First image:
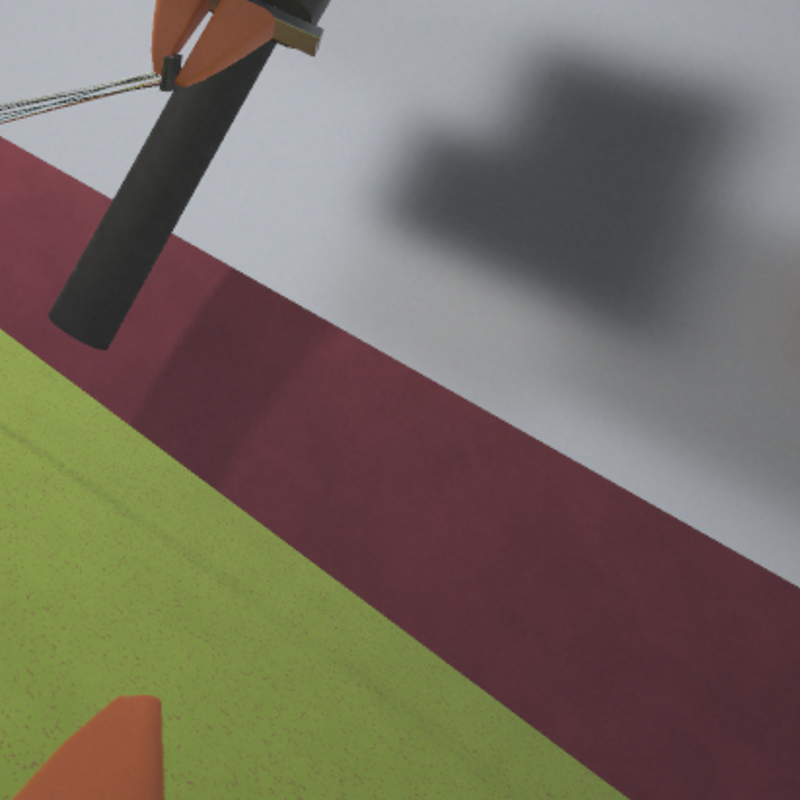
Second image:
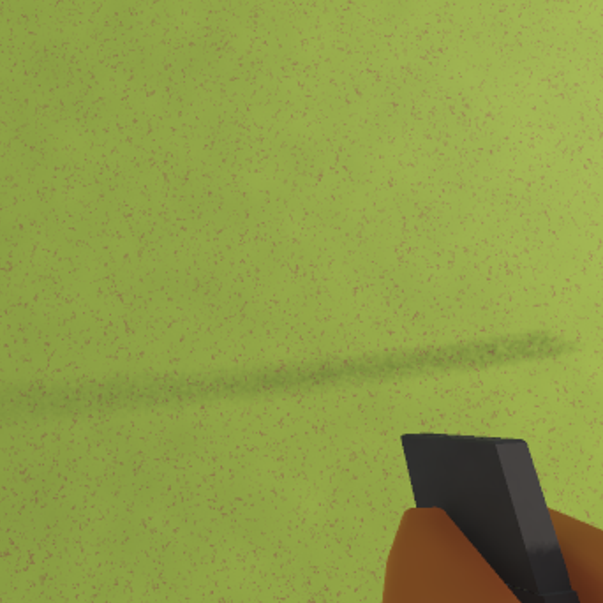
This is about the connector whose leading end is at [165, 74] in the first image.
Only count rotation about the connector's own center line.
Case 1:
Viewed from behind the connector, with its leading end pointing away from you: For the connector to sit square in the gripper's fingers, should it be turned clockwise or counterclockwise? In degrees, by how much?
counterclockwise, 15 degrees
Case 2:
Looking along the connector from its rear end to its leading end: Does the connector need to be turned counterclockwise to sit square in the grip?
yes
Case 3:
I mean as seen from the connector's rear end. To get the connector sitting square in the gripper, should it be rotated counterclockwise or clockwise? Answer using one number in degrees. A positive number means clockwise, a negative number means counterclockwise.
-15
